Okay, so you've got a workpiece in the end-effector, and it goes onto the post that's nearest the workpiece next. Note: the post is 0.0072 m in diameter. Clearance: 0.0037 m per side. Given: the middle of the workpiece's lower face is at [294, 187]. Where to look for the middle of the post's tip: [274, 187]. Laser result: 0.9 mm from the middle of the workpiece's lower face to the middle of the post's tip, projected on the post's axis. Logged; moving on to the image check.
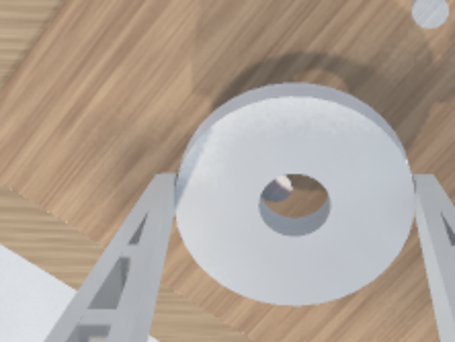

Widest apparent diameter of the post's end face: 34 px
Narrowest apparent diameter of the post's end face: 29 px
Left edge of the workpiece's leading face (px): [178, 181]
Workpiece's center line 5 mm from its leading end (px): [294, 201]
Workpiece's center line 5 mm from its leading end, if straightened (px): [294, 201]
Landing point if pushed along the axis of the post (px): [294, 185]
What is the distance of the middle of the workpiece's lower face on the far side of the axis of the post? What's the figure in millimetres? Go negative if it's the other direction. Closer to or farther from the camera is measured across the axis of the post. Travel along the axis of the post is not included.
-1.0
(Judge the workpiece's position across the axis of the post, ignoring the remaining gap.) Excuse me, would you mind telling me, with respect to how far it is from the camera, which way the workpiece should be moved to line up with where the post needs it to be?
Farther from the camera
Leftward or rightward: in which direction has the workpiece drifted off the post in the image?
Rightward
